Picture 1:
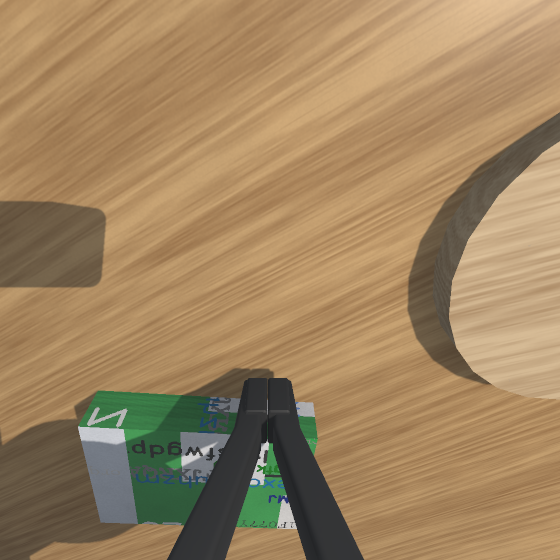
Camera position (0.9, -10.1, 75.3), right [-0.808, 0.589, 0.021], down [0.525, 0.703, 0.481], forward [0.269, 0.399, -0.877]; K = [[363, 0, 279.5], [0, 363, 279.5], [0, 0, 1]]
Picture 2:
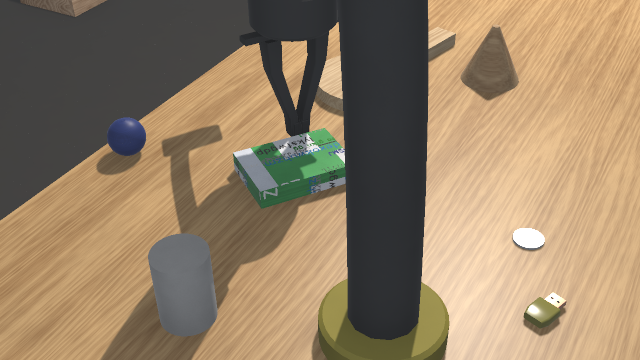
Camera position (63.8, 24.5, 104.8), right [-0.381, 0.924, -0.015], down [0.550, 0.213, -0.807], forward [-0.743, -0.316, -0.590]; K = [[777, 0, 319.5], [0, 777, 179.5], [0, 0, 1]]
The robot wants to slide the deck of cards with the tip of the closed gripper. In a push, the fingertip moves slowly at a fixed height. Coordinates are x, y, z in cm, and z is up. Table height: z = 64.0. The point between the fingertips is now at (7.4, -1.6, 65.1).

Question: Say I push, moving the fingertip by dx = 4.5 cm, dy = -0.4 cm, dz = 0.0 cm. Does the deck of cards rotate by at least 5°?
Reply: Yes.
